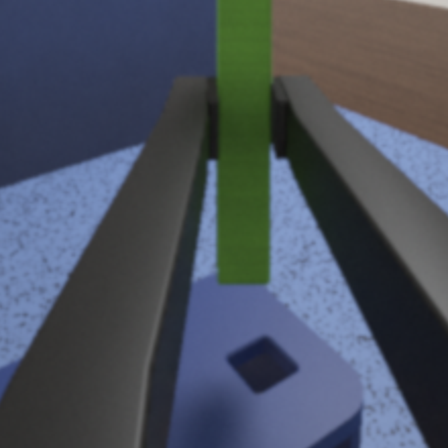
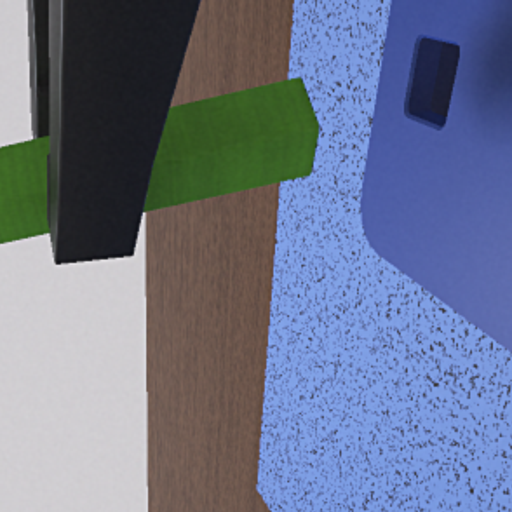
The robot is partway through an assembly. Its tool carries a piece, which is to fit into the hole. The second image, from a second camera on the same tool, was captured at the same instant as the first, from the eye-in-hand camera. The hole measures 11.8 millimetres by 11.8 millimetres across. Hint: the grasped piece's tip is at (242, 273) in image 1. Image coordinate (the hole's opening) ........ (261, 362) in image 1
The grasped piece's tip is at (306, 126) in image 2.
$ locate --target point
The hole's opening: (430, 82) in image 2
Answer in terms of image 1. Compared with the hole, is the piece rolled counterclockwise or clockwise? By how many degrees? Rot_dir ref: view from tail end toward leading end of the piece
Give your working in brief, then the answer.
Across its leading end, its midline runs from (216, 273) to (267, 272)
Matched to the hole, that would run from (221, 279) to (262, 266)
So it's rolled about 32° clockwise
Answer: Clockwise, 32°
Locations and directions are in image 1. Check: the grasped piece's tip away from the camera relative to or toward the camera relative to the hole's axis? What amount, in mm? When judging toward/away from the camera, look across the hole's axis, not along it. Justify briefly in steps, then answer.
Image 1: leading end at (242, 273), hole at (261, 362)
Image 2: leading end at (306, 126), hole at (430, 82)
Let g be the gap along the axis, d the offset away from image 1's camera, and s the offset to the right in image 1
s ≈ -4.4 mm
In image 1 it looks 16.5 mm out along the axis: 0.72 g + 0.69 d + 0.01 s = 16.5
In image 2 it looks 4.8 mm across the axis (down is positive): 0.65 d - 0.76 s = 4.8
Solving: g = 20.8 mm, d = 2.2 mm
Answer: Away, 2.2 mm
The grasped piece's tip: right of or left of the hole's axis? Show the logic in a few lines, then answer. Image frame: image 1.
Leading end at (242, 273), hole at (261, 362)
Gap along the axis ≈ 20.8 mm
Pushed straight in, it lands at (242, 353)
Its miss has a component of 19.9 px left
Scale that way ≈ 4.49 px/mm
Offset = 19.9 / 4.49 = 4.4 mm
Answer: Left
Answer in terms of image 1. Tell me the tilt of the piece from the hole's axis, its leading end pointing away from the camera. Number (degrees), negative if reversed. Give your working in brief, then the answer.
If it were straight, the piece would be seen about 53° from end-on
It's seen about 64° from end-on
Its tail end leans 64 - 53 = 11° away from the camera, so its leading end points toward the camera
Answer: -11
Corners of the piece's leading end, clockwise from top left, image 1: (215, 261), (264, 261), (270, 285), (217, 285)
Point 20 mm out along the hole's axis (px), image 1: (262, 283)
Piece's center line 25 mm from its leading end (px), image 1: (242, 159)
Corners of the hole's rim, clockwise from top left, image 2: (417, 36), (459, 46), (442, 128), (404, 113)
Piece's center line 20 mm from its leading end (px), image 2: (180, 155)
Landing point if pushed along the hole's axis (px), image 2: (431, 114)
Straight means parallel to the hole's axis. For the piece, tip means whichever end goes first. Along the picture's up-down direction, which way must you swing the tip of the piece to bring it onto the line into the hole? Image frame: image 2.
Downward
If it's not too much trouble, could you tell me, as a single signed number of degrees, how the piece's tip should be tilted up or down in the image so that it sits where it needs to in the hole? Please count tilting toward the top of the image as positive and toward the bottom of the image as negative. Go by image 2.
-7°
